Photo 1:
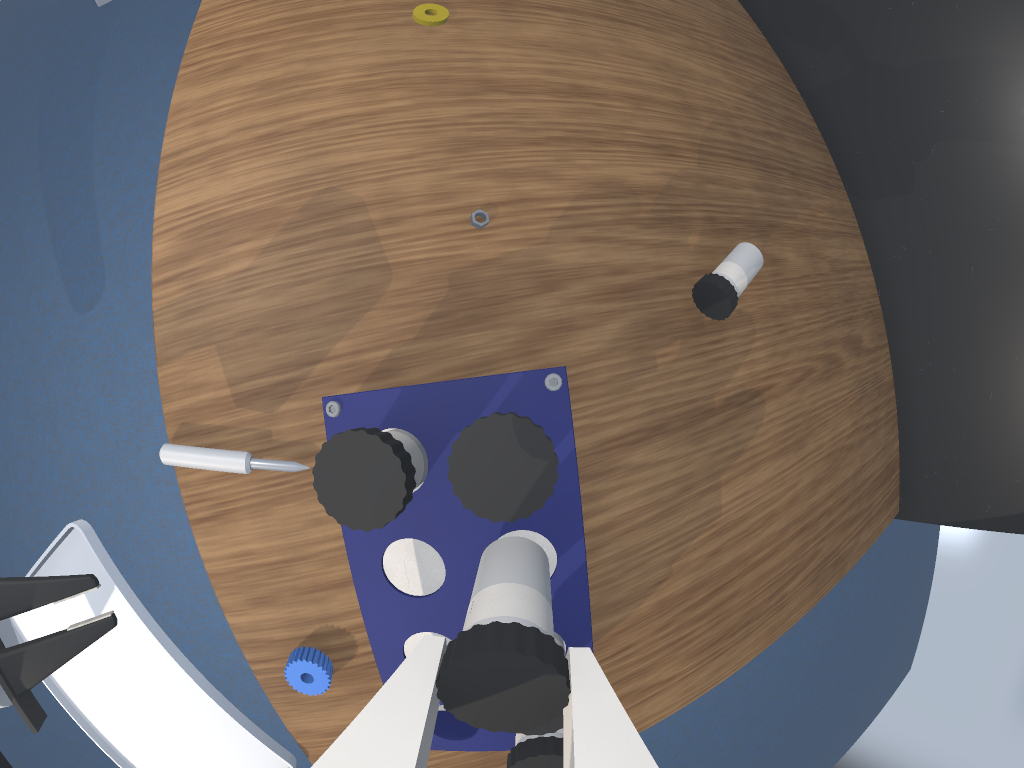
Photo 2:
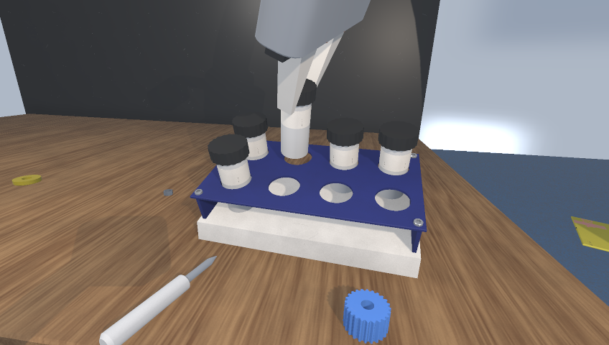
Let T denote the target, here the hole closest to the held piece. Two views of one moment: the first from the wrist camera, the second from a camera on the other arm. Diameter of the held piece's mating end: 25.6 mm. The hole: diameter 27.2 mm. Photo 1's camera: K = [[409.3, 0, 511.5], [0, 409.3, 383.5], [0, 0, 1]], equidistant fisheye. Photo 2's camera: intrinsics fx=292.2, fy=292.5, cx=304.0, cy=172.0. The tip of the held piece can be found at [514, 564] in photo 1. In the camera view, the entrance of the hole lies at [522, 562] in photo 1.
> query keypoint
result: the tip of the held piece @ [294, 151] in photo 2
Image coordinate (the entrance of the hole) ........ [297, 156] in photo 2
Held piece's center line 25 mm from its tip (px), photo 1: [511, 603]
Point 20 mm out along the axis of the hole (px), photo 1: [521, 584]
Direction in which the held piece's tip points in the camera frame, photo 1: [0.05, -0.09, 0.99]
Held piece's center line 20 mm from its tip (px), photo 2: [295, 133]
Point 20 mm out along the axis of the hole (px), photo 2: [296, 138]
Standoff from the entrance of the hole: 7.4 mm
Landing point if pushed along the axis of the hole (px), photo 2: [294, 158]
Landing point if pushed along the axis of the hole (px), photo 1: [515, 557]
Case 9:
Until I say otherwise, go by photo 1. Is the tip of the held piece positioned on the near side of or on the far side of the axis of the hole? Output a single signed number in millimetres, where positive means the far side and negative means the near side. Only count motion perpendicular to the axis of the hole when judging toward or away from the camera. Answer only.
-1.9
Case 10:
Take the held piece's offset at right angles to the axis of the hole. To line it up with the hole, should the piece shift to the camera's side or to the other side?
the other side
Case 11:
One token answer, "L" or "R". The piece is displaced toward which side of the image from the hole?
L
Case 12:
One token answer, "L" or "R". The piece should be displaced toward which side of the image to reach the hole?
R
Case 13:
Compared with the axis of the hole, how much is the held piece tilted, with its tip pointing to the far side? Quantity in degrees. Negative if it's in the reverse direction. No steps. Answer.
-7
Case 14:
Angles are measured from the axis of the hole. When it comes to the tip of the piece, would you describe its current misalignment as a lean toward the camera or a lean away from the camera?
Toward
